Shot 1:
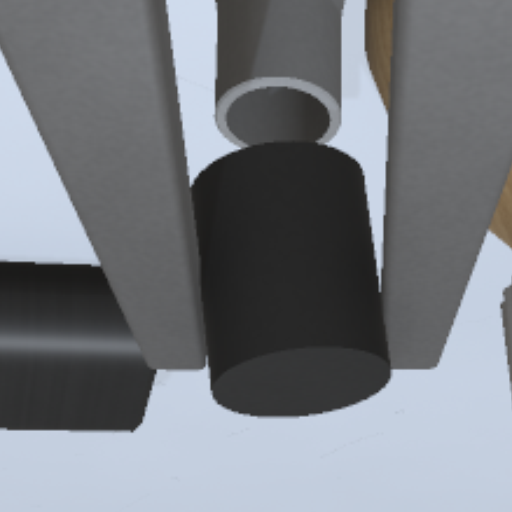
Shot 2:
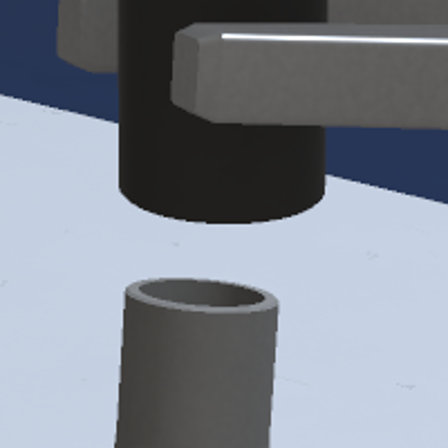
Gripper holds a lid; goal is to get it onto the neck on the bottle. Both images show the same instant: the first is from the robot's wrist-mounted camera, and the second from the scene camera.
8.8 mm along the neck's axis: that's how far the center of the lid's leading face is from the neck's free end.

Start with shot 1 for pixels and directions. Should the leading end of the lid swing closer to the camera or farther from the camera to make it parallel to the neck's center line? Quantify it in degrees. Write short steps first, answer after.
If it were straight, the lid would be seen about 55° from end-on
It's seen about 62° from end-on
Its tail end leans 62 - 55 = 7° farther from the camera, so its leading end points closer to the camera
Answer: farther, 7 degrees
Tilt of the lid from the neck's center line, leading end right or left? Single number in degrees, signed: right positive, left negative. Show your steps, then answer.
Leading end at (277,184)
20 mm back along its center line: (300,370)
If it were straight, that would be at (274,360)
The difference has a component of 25.6 px right
At about 10.58 px/mm, that's 25.6 / 10.58 = 2.4 mm
Its tail end leans asin(2.4 / 20) = 7° that way, so its leading end points left
Answer: -7
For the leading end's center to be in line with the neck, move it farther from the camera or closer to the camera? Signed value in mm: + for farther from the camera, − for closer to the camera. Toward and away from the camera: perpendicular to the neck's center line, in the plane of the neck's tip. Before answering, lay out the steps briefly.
Shot 1: leading end at (277,184), neck at (278,119)
Shot 2: leading end at (222,190), neck at (202,293)
Let g be the gap along the axis, d the offset away from shot 1's camera, and s the offset to the right in shot 1
s ≈ 0.0 mm
In shot 1 it looks 6.2 mm out along the axis: 0.79 g + 0.61 d = 6.2
In shot 2 it looks 1.1 mm across the axis (right is positive): -0.91 d + 0.42 s = 1.1
Solving: g = 8.8 mm, d = -1.2 mm
Answer: 1.2
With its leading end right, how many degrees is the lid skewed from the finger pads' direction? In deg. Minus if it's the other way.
-7
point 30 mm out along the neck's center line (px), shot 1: (274,378)
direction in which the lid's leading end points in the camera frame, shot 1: [-0.12, -0.94, 0.31]
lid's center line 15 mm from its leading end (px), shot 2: (223,19)
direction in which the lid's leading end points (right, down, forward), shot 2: [-0.08, 0.90, 0.42]
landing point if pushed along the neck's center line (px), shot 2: (215,293)
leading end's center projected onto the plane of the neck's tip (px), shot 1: (278,112)
